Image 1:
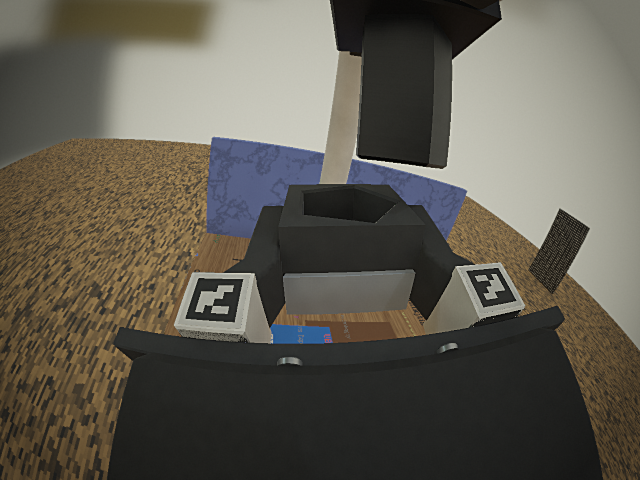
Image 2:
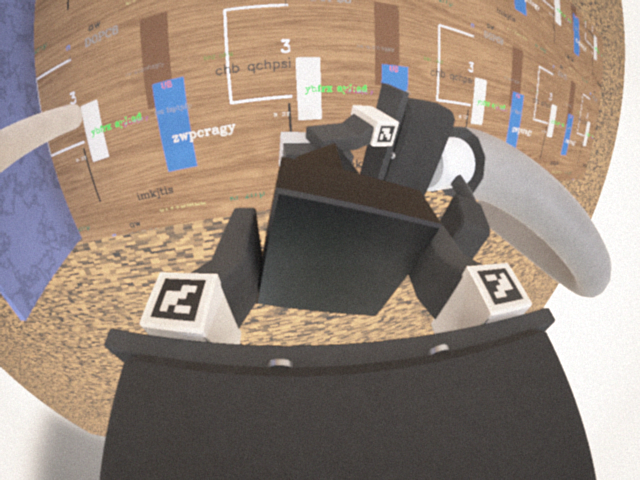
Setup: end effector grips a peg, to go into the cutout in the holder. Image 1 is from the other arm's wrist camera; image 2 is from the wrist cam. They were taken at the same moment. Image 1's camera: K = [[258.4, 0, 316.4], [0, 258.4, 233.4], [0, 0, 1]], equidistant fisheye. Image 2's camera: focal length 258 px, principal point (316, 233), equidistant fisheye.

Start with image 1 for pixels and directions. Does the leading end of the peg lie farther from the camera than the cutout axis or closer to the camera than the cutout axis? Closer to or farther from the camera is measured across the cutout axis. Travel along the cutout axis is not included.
farther
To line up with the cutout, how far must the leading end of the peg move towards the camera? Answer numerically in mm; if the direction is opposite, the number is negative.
4.7
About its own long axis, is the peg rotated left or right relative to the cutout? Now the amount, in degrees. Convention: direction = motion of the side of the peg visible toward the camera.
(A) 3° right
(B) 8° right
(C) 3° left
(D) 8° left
D
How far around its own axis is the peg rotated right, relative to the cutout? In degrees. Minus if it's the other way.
-8
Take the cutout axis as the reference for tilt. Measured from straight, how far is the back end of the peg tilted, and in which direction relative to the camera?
10°, away from the camera
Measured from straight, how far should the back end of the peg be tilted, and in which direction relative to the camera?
10°, toward the camera
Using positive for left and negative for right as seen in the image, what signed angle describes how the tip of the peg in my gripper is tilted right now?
2°
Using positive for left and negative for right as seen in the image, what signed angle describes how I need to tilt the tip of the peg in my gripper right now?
-2°
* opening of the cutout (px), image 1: (346, 200)
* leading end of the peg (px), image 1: (398, 162)
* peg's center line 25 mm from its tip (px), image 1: (403, 92)
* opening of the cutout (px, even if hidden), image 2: (316, 185)
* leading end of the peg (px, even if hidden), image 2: (324, 172)
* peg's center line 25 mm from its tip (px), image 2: (328, 196)
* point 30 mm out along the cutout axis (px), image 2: (327, 216)
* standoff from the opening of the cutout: 13.9 mm
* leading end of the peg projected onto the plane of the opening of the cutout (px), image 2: (319, 160)
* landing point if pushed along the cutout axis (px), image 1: (394, 200)
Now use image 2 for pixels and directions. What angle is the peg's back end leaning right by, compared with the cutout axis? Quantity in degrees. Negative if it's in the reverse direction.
-6
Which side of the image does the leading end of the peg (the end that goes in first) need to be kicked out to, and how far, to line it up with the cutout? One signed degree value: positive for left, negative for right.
6°
